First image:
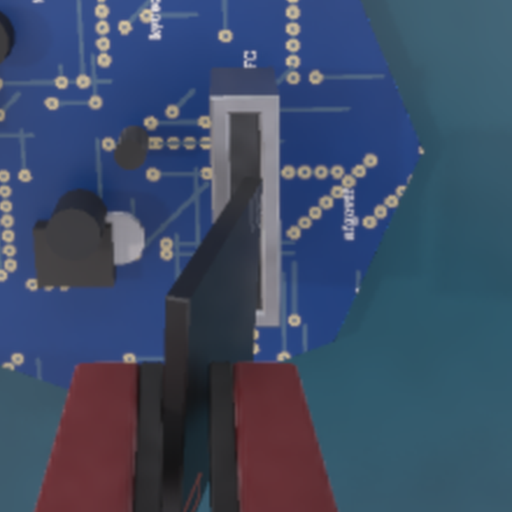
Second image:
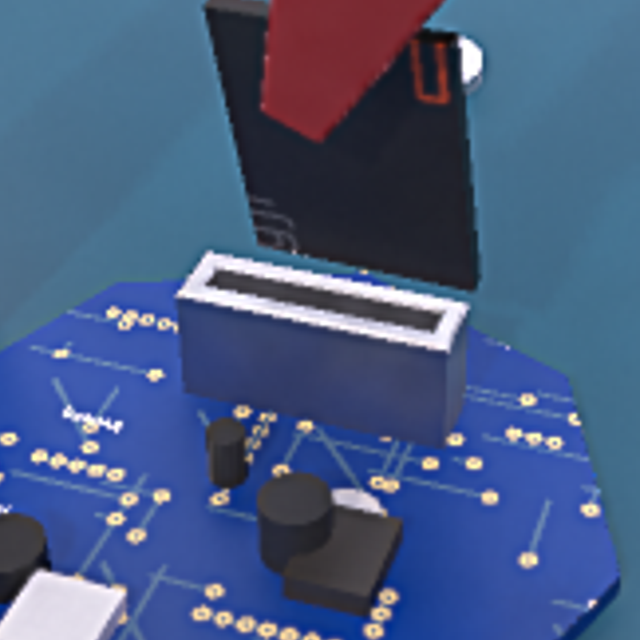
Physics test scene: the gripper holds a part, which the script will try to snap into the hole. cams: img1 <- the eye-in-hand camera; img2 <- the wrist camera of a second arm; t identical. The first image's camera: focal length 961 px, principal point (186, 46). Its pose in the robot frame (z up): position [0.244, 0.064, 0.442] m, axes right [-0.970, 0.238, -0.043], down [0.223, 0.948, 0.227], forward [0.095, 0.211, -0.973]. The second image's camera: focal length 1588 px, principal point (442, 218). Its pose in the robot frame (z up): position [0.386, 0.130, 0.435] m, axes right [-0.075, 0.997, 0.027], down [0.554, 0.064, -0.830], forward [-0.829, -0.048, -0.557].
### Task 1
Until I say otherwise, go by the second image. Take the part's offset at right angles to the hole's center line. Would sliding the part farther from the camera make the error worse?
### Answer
No
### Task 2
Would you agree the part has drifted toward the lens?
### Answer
Yes
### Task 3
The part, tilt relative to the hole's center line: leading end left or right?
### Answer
right
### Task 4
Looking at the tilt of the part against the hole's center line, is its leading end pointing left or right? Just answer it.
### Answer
right
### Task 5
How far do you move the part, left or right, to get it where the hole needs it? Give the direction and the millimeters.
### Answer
4.8 mm left
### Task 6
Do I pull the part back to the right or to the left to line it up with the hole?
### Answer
left
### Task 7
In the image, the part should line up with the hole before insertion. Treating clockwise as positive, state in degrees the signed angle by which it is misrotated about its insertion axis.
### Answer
+3°
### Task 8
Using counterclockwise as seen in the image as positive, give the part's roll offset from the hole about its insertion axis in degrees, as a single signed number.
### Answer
-3
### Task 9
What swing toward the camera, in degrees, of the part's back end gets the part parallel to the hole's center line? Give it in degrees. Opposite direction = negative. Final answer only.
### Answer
-11
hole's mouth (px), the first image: (246, 216)
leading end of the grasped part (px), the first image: (249, 274)
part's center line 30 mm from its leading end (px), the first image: (179, 416)
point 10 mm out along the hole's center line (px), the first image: (247, 252)
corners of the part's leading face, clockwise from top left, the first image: (245, 175), (263, 178), (253, 370), (236, 367)
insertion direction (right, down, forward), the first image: [0.04, -0.23, 0.97]
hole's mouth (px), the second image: (322, 297)
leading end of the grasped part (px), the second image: (368, 263)
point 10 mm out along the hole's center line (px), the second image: (320, 218)
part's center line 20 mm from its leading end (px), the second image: (344, 118)
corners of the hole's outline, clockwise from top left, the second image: (216, 265), (443, 310), (433, 330), (203, 284)
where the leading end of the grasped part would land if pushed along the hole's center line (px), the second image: (368, 305)
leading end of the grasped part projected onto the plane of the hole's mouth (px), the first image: (248, 254)
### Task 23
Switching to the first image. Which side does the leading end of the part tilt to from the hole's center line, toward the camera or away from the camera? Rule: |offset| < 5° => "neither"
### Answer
neither
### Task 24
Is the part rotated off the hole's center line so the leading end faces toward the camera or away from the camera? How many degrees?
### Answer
away, 3°
